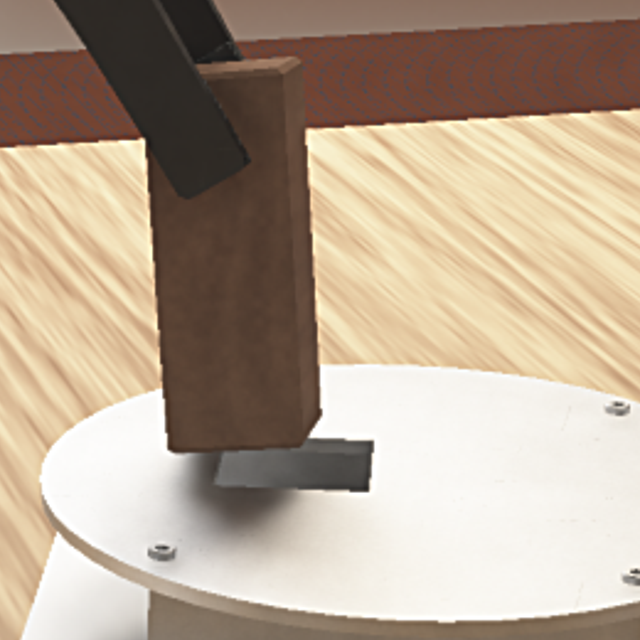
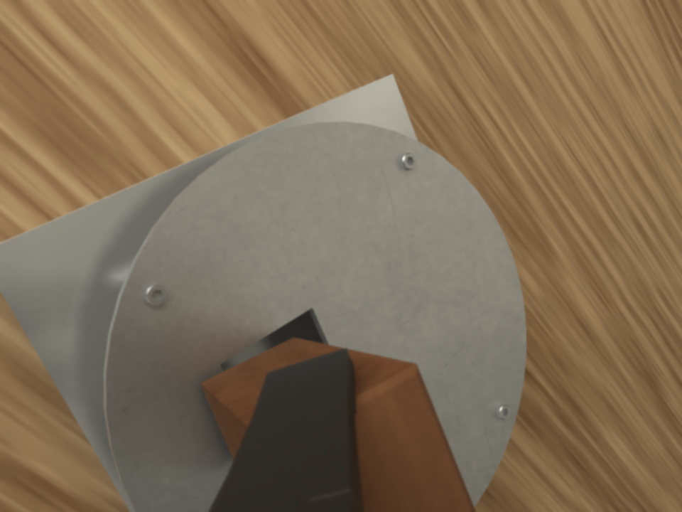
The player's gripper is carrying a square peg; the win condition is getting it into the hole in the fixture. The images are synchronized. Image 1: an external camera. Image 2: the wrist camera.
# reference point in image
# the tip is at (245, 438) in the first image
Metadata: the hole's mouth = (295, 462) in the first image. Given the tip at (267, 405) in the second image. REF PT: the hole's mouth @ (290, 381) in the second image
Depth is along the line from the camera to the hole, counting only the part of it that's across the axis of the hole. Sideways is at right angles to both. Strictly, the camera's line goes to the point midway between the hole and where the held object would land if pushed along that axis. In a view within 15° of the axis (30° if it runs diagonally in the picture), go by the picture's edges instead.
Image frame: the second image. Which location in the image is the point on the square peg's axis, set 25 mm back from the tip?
(293, 423)
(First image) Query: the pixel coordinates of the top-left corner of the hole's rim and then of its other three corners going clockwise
(224, 433), (374, 440), (369, 492), (213, 485)
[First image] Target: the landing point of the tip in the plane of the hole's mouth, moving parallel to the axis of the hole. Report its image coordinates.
(245, 459)
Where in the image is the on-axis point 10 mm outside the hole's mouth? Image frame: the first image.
(297, 414)
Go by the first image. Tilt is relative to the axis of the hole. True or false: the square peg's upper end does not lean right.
true
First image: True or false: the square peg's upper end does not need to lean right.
false
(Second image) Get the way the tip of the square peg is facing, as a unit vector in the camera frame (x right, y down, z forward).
[-0.36, 0.06, 0.93]
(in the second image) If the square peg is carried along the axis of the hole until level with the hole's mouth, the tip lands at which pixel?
(260, 401)
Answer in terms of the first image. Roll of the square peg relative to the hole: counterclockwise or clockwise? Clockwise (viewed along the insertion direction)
Clockwise
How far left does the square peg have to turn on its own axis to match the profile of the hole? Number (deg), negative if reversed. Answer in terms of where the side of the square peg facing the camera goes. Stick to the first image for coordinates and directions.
-5
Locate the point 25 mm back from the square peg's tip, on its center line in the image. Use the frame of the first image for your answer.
(238, 314)
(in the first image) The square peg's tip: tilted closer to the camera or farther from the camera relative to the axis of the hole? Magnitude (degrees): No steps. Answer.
9° closer
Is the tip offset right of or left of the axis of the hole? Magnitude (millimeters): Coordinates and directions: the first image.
10.1 mm left
